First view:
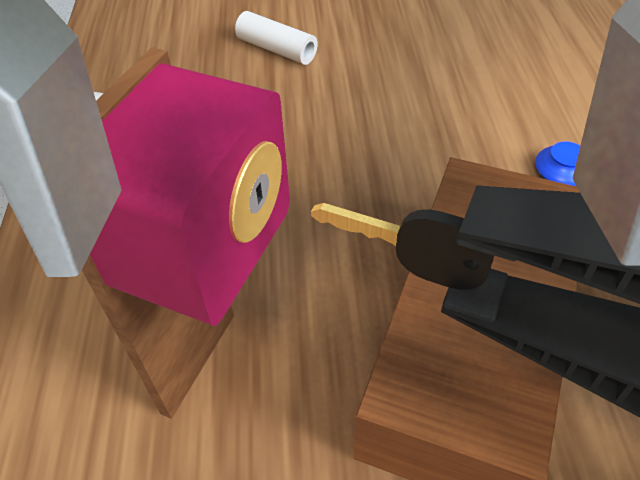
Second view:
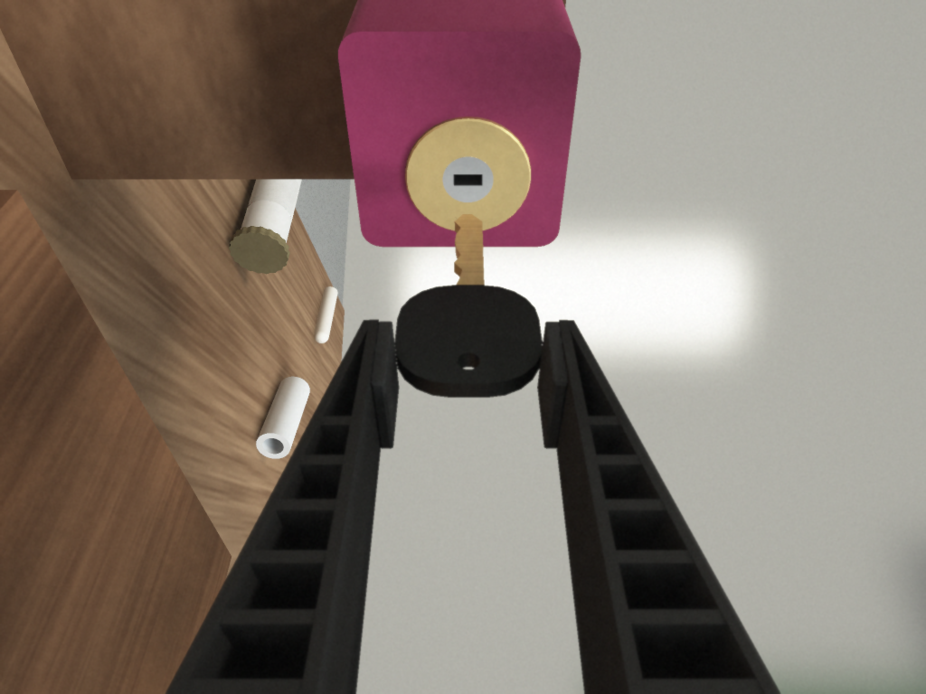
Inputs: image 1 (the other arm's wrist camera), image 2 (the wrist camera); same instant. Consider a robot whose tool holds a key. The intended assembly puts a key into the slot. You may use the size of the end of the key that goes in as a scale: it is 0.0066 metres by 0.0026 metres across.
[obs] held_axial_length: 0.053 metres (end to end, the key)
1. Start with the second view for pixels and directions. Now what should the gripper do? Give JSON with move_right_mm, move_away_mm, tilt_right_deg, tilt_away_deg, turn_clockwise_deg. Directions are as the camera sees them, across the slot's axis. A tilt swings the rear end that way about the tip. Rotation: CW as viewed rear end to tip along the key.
{"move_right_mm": 0.3, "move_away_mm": 0.1, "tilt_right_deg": 0, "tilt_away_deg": 0, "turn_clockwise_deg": 0}
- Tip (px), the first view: (312, 210)
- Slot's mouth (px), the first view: (259, 193)
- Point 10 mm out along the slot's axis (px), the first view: (289, 202)
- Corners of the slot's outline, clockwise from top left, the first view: (260, 181), (262, 198), (258, 205), (255, 188)
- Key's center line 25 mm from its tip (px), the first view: (393, 235)
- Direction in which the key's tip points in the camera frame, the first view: [-0.92, -0.29, 0.27]
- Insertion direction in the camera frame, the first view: [-0.92, -0.29, 0.27]
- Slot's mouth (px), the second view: (468, 180)
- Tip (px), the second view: (467, 218)
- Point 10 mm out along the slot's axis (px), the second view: (468, 201)
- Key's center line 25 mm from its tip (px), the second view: (467, 287)
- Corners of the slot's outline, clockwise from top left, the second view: (453, 174), (482, 174), (482, 185), (453, 185)
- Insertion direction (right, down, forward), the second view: [0.00, -0.69, 0.72]
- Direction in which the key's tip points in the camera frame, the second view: [0.00, -0.69, 0.72]
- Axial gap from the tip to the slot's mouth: 17.6 mm
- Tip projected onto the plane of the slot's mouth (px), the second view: (466, 179)
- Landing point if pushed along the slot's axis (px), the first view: (259, 194)
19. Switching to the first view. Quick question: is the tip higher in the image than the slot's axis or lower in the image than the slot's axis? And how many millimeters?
Lower, 0.2 mm
